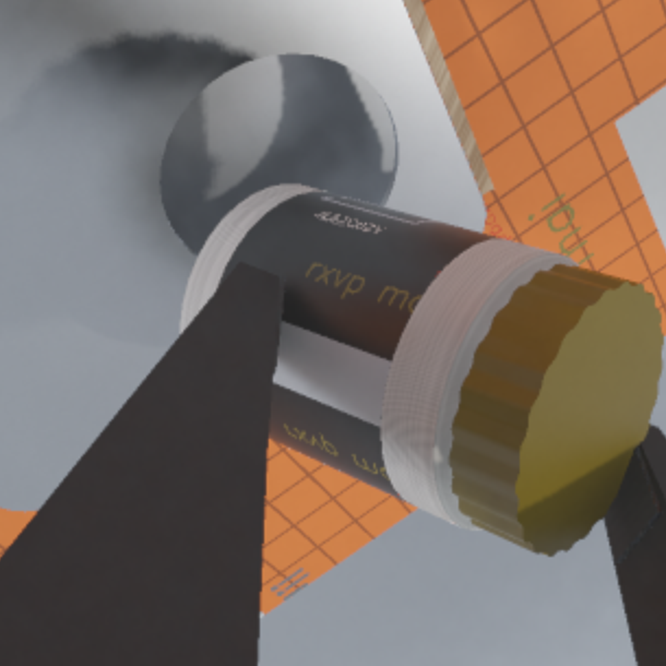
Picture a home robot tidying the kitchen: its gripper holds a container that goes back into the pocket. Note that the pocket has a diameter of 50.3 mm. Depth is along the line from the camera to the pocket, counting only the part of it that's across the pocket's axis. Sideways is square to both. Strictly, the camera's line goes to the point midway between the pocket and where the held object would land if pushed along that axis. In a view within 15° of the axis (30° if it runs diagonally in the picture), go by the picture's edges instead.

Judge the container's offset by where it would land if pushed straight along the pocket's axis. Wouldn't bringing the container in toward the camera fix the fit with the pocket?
Yes
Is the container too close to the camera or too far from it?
Too far
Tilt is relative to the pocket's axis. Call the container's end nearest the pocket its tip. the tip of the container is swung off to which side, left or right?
left
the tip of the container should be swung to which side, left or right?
right
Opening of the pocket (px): [284, 174]
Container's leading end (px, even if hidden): [268, 303]
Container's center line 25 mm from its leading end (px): [364, 338]
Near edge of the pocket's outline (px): [228, 71]
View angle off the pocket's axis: 32°
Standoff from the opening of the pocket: 19.0 mm
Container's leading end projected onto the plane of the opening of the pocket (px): [242, 253]
